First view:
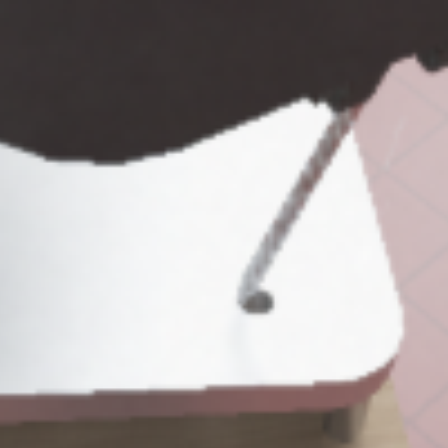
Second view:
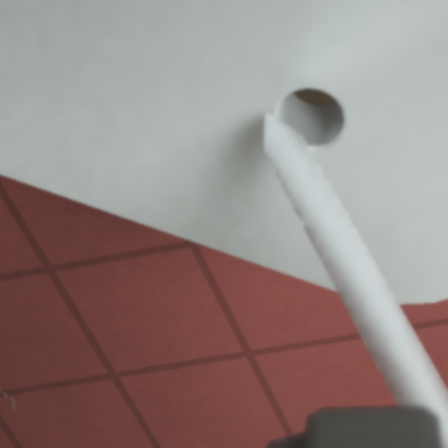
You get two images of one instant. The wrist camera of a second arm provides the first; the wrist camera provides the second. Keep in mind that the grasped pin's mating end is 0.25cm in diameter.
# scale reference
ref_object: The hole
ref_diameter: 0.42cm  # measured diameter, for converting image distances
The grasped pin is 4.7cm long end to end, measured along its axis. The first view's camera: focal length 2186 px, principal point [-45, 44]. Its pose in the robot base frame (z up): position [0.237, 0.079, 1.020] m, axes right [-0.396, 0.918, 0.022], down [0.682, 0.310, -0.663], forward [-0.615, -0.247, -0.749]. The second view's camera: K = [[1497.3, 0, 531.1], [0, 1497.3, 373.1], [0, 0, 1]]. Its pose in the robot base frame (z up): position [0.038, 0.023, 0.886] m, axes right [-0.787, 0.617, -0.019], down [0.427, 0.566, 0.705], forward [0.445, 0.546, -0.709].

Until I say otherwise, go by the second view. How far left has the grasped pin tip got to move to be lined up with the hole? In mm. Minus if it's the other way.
-2.7
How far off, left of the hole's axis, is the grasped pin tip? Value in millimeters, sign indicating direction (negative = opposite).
+2.7
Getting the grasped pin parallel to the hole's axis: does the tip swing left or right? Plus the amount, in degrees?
Right, 21°
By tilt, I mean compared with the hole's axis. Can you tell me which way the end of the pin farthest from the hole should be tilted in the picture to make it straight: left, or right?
Left
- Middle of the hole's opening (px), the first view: [256, 301]
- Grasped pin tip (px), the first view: [236, 306]
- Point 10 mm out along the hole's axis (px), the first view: [266, 245]
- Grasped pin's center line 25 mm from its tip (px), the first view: [328, 144]
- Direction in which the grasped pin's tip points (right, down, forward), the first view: [-0.35, 0.78, 0.51]
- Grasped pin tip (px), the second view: [267, 116]
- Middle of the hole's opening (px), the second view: [310, 119]
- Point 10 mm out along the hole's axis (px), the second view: [294, 207]
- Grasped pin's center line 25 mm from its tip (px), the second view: [397, 352]
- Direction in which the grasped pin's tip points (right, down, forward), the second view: [-0.39, -0.60, 0.69]
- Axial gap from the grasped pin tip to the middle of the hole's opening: 0.2 mm
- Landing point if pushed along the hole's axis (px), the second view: [268, 114]
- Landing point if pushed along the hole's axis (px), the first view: [235, 307]
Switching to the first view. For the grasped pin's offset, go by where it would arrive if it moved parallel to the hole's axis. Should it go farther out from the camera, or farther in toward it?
Farther out from the camera, 1.5 mm.
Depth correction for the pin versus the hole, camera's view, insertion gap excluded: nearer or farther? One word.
farther
